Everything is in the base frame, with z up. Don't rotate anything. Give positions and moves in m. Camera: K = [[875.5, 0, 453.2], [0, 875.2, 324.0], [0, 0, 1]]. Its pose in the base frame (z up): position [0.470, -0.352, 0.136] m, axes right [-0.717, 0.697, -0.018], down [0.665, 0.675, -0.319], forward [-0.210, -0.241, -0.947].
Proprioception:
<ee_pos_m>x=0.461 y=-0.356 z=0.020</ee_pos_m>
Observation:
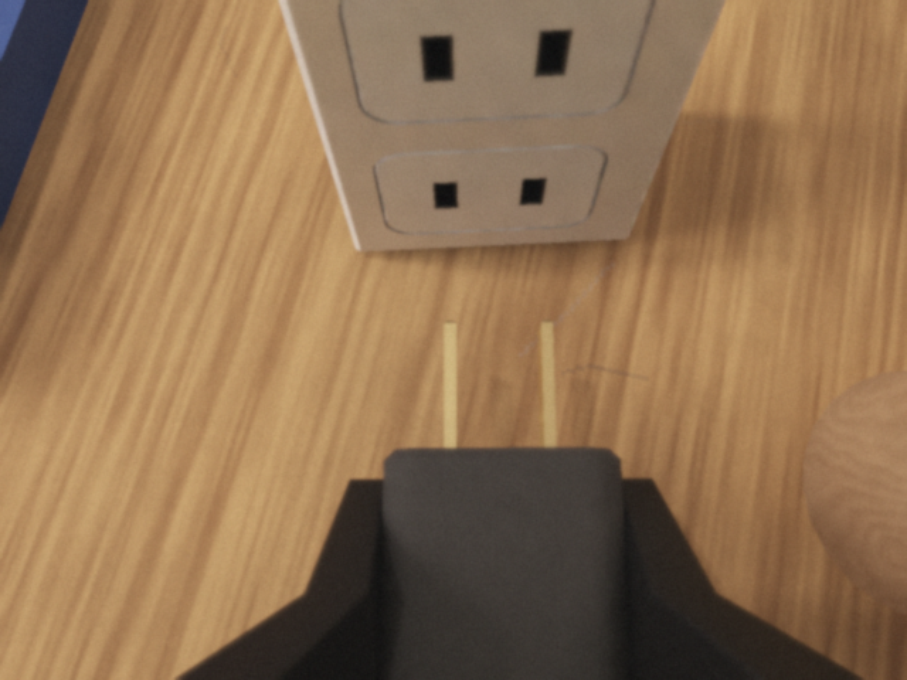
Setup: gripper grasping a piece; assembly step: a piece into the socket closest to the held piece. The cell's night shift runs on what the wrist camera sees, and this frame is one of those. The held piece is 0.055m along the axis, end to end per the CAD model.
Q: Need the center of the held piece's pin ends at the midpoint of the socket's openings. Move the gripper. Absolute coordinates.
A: x=0.447 y=-0.372 z=0.017
